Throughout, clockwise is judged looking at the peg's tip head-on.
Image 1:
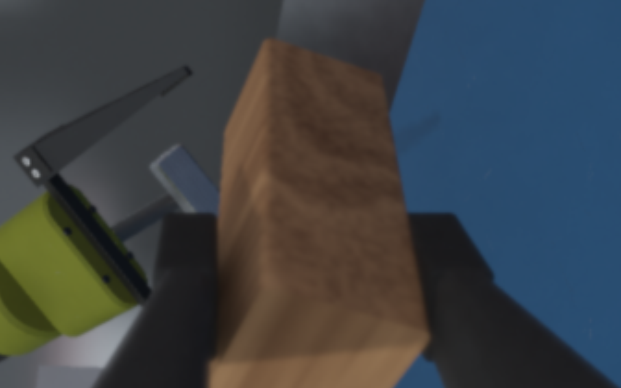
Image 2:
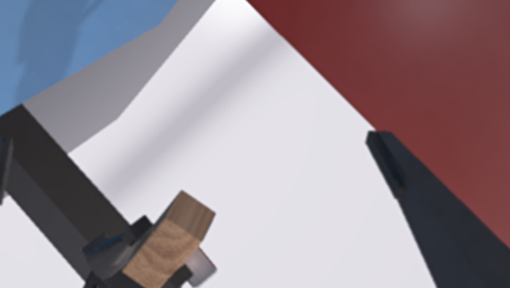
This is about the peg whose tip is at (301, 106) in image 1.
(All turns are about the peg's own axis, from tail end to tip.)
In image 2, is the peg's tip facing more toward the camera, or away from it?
Toward

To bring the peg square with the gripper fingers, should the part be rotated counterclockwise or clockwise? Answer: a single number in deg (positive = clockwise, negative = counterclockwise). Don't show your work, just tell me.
19

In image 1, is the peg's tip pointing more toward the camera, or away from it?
Away
